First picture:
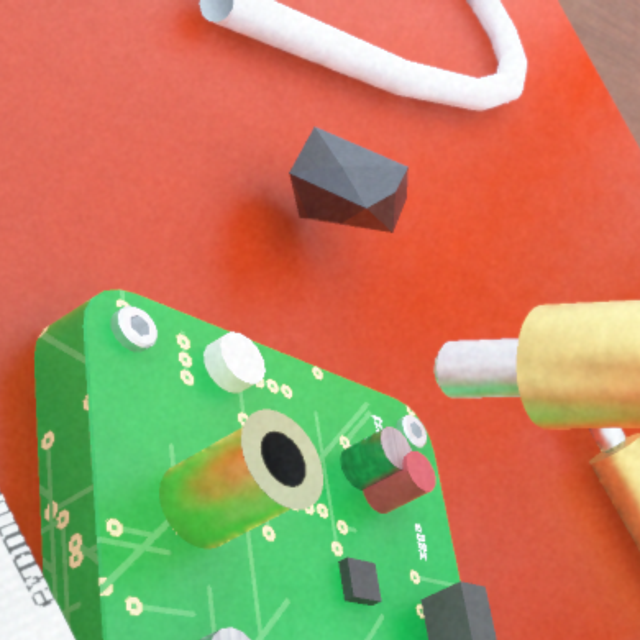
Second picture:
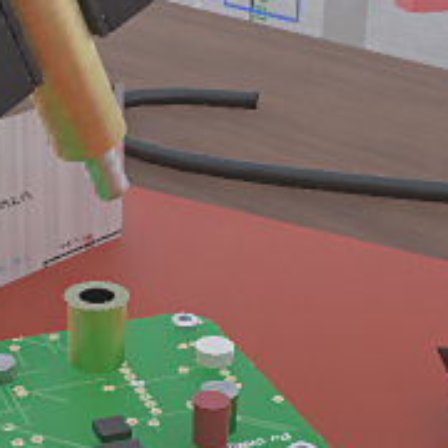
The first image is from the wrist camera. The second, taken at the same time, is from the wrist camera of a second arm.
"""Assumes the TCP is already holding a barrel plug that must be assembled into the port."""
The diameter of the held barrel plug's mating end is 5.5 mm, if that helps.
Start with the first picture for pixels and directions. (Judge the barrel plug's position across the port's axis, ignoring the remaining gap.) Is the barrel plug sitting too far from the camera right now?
Yes

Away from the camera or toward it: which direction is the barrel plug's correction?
Toward the camera.

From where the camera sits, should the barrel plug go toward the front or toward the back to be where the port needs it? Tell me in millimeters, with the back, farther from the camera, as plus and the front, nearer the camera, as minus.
-3.2 mm

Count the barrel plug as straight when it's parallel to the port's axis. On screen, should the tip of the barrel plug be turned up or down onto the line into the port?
down

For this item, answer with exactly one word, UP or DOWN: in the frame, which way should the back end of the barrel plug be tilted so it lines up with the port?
UP

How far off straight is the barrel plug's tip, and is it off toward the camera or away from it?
7°, away from the camera
